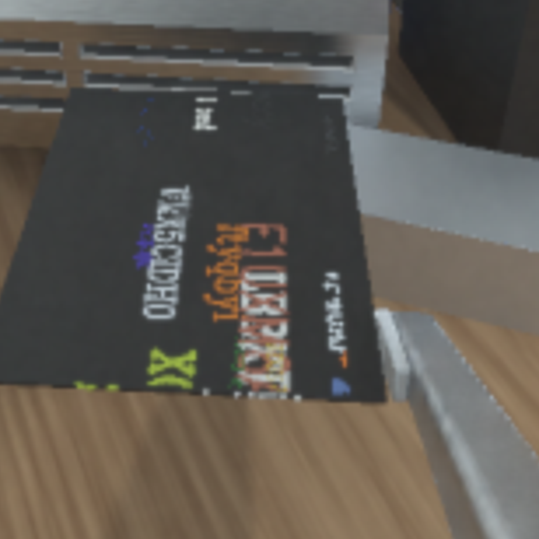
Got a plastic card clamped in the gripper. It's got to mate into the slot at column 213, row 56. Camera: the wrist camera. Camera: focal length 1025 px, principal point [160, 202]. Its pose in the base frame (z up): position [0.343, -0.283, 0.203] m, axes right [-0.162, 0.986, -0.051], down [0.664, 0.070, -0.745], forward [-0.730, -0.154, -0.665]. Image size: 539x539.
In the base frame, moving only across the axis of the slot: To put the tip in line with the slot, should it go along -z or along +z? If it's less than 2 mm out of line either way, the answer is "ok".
+z
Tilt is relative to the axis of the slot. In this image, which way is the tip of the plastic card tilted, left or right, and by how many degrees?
Left, 3.2 degrees
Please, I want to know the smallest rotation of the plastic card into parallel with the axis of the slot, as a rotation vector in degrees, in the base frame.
[0, 9, -5]
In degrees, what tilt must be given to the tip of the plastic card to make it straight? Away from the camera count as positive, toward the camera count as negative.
-9.9°
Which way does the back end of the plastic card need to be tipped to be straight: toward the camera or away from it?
The back end needs to be tipped away from the camera.
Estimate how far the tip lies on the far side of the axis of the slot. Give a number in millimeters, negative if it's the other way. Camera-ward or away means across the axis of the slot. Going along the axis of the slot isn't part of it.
3
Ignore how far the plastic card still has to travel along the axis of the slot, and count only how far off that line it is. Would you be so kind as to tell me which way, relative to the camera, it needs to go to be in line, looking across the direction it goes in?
Toward the camera
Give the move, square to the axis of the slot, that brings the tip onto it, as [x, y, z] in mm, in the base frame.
[0.0, 0.6, 2.6]
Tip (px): [205, 92]
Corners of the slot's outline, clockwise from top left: [80, 45], [352, 58], [351, 69], [81, 55]
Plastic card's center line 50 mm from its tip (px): [191, 234]
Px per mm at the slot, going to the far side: 4.1
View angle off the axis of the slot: 34.5°
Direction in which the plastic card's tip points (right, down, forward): [0.08, -0.54, 0.84]
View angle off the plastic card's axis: 26.8°
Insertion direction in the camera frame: [0.16, -0.66, 0.73]
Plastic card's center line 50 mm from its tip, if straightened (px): [165, 271]
